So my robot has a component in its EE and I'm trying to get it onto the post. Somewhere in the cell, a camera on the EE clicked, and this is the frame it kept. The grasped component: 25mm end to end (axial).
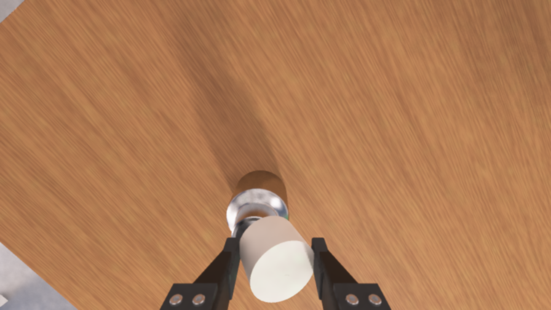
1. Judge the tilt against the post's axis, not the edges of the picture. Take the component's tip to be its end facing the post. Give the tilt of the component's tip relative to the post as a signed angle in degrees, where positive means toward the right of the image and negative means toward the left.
-22°

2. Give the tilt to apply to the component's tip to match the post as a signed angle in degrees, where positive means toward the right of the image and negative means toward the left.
+22°

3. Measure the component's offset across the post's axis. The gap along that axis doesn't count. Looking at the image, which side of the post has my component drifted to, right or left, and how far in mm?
Right, 8.2 mm

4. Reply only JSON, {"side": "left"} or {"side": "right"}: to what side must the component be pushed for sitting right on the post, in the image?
{"side": "left"}

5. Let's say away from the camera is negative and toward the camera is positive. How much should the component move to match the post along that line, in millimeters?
-3.0 mm
